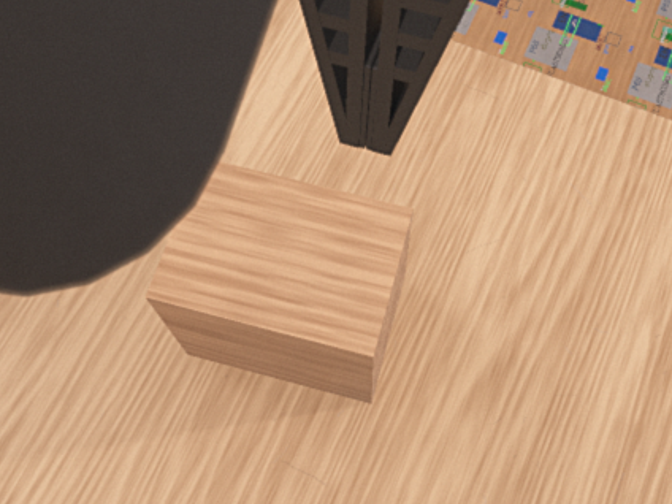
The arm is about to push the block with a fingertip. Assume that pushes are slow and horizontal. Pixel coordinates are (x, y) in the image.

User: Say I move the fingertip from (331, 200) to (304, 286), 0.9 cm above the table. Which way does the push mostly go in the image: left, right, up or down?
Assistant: down

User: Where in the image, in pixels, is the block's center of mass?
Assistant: (291, 287)

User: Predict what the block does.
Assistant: It slides along with almost no turn.
